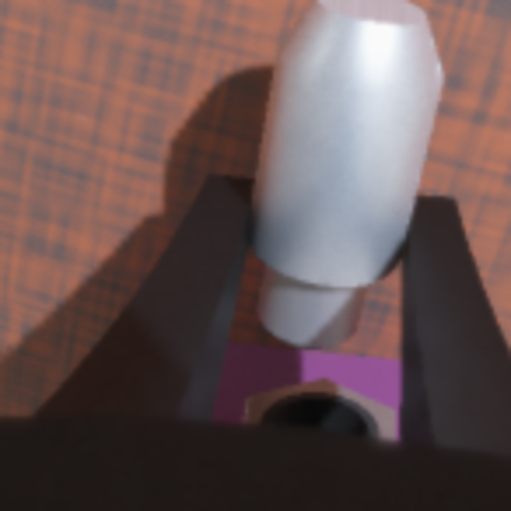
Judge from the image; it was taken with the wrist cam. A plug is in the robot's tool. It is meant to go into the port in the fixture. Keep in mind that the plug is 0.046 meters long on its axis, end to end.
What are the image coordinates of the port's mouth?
(319, 429)

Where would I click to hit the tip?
(305, 328)

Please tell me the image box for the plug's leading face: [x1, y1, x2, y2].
[270, 307, 340, 349]

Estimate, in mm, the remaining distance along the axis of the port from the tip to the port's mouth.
15.4 mm

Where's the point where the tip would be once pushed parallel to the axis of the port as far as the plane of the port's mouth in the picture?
(296, 412)

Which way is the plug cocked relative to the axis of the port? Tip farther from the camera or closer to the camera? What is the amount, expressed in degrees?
0°

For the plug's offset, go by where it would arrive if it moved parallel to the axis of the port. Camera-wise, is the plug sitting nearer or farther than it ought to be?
farther

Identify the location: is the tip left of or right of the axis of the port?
left

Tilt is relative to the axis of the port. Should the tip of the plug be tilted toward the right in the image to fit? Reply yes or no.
yes

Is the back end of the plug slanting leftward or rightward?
It slants rightward.
